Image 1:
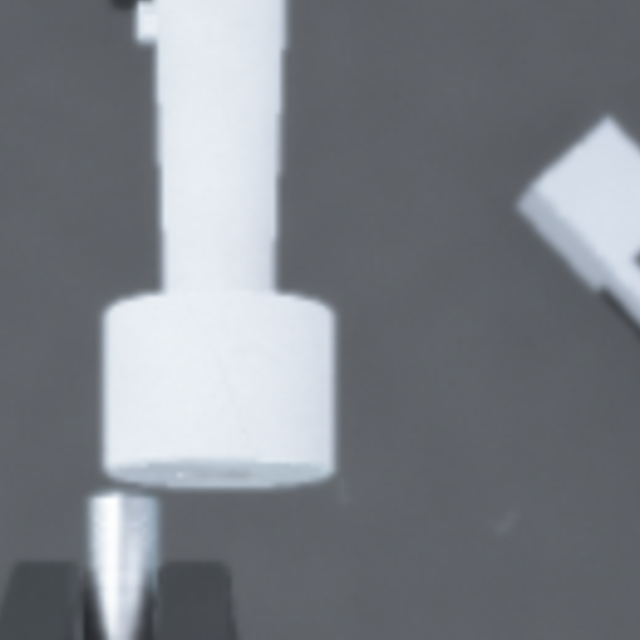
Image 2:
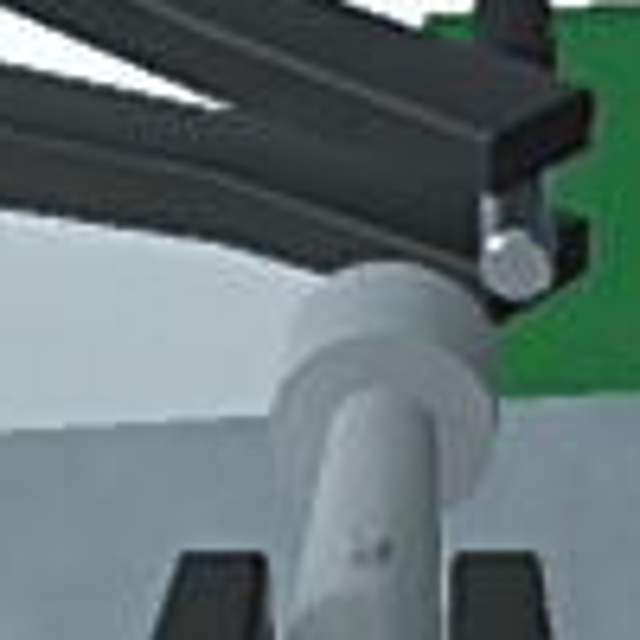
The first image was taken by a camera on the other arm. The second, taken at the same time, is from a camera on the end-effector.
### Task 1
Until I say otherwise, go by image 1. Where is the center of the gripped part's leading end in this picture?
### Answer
[219, 475]
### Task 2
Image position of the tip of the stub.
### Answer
[122, 492]
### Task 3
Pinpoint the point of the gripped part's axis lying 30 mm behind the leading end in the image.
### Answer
[219, 44]
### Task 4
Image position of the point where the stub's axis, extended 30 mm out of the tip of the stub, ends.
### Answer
[125, 93]
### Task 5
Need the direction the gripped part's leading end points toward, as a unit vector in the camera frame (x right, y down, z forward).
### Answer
[0.00, 0.99, -0.12]
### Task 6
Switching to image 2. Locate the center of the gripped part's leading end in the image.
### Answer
[390, 356]
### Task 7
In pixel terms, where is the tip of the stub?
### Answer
[518, 267]
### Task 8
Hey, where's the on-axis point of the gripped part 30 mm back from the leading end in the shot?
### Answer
[369, 601]
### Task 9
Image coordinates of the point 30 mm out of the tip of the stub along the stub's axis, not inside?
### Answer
[524, 500]
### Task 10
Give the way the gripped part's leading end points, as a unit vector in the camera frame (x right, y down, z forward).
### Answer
[-0.02, -0.51, 0.86]
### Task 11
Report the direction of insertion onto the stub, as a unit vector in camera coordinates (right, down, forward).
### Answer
[-0.02, -0.51, 0.86]
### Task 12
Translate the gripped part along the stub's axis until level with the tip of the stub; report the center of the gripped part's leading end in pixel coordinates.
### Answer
[390, 355]
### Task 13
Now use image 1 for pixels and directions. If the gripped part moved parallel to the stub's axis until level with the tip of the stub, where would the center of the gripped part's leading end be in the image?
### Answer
[219, 477]
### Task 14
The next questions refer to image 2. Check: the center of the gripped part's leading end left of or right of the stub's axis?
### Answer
left
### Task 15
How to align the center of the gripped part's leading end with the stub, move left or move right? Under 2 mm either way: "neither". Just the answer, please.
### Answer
right
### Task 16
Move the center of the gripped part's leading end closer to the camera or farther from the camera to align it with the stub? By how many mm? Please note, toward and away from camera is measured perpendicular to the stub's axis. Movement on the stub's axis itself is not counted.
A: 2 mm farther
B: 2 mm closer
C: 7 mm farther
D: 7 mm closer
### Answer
D
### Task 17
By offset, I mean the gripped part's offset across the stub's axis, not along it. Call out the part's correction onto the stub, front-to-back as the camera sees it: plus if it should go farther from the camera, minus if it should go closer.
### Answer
-7 mm
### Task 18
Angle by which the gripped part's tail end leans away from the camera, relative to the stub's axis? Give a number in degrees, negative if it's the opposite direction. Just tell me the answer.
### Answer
0
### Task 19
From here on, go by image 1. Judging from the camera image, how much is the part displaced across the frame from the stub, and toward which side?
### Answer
7 mm toward the right
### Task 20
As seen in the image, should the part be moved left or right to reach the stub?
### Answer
Left
